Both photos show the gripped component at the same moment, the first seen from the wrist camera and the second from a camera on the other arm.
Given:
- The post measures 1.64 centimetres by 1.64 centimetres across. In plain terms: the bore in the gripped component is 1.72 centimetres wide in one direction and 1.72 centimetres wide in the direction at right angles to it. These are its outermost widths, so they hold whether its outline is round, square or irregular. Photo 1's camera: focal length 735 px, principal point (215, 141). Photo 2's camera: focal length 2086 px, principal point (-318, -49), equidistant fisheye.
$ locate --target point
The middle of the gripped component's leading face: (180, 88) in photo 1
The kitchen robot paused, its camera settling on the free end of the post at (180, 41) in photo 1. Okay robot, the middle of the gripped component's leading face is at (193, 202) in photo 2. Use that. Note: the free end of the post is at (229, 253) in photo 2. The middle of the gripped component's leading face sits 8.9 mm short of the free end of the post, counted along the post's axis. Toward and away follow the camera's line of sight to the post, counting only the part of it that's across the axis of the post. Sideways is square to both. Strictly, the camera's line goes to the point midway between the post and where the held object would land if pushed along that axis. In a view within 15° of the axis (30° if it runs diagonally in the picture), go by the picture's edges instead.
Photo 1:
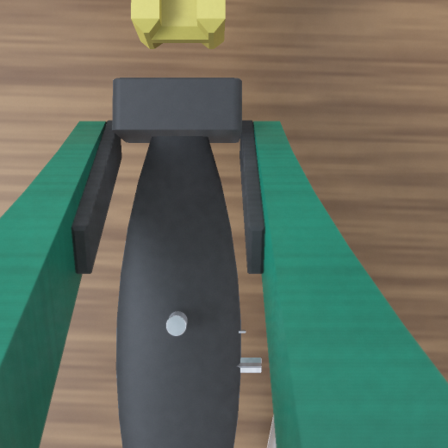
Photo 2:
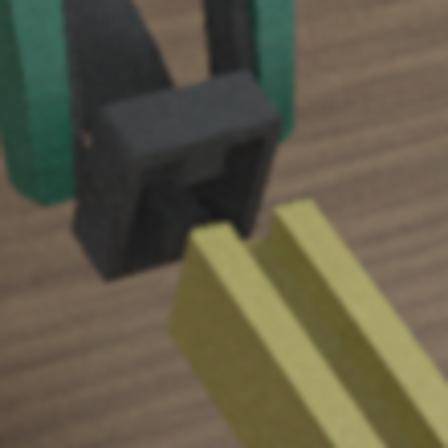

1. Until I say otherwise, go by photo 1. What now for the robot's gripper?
It's lined up and straight, so guide it straight on.
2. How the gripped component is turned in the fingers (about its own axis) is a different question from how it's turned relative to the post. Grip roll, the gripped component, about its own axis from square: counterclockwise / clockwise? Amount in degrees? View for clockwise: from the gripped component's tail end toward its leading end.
0°
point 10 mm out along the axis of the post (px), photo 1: (180, 94)
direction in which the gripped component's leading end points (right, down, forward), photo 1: [0.00, -0.99, 0.10]
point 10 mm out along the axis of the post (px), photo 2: (189, 196)
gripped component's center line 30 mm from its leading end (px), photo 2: (82, 46)
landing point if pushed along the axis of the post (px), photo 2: (229, 253)
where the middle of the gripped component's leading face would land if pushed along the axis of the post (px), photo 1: (180, 41)
